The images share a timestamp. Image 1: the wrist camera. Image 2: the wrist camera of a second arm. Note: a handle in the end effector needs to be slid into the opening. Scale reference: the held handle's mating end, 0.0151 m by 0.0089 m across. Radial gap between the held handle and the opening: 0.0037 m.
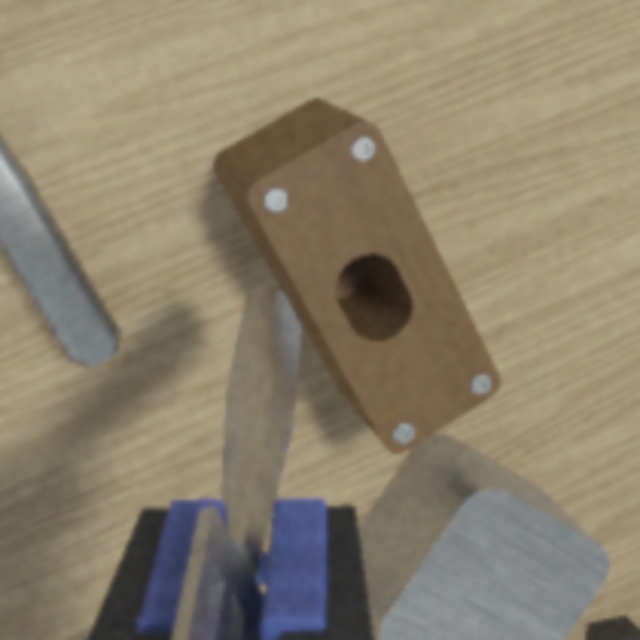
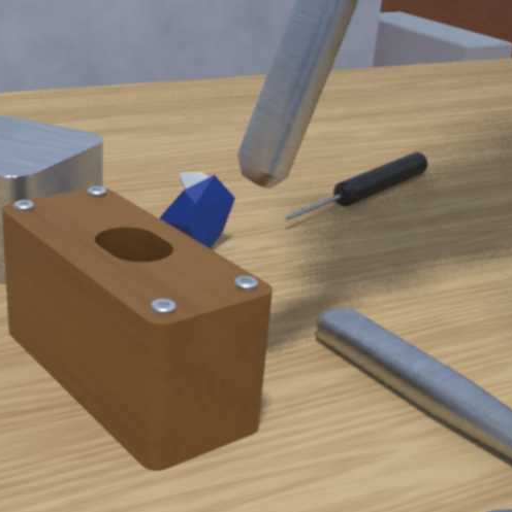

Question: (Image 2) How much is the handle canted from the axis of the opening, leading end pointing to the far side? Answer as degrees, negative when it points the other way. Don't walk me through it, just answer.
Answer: -5

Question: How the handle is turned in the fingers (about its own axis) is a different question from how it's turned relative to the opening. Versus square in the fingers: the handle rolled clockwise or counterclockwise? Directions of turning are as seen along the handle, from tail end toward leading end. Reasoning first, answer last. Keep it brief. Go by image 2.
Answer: Across its leading end, its midline runs from [248, 179] to [264, 182]
Square in the fingers, that would run from [246, 177] to [266, 183]
So it's rolled about 24° counterclockwise
Answer: counterclockwise

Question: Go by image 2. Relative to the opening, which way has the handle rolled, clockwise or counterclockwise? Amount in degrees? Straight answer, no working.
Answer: 2 deg clockwise

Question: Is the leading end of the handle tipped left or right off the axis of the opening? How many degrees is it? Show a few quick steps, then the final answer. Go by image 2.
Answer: Leading end at [256, 180]
30 mm back along its center line: [303, 58]
If it were straight, that would be at [267, 53]
The difference has a component of 37.9 px right
At about 4.46 px/mm, that's 37.9 / 4.46 = 8.5 mm
Its tail end leans asin(8.5 / 30) = 16° that way, so its leading end points left
Answer: 16 deg left

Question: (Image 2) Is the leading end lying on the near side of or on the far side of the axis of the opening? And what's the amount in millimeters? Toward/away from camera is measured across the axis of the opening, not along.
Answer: 0.4 mm to the near side

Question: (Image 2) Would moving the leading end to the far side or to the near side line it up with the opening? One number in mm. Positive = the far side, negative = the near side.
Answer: 0.4

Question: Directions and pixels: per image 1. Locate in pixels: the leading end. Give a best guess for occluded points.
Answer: [274, 311]

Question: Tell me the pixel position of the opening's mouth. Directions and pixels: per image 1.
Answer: [374, 298]

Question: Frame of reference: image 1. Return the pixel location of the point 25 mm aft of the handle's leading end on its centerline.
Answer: [267, 356]

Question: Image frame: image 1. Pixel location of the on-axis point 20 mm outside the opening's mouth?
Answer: [404, 324]

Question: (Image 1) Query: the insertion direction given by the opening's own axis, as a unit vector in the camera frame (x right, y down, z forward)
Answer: [-0.34, -0.29, 0.89]

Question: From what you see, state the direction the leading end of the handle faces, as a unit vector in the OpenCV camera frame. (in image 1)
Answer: [-0.05, -0.34, 0.94]

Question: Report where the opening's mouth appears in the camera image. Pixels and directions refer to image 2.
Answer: [133, 243]

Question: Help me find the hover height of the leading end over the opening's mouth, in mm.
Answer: 18.2

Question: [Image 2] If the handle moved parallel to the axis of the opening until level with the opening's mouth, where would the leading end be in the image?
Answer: [250, 250]

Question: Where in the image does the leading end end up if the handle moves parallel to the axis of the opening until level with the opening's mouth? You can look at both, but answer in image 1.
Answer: [254, 287]

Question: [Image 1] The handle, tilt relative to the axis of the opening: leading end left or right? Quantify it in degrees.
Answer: 17 deg right

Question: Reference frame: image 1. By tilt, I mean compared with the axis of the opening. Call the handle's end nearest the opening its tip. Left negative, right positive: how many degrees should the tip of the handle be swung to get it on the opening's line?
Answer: -17°
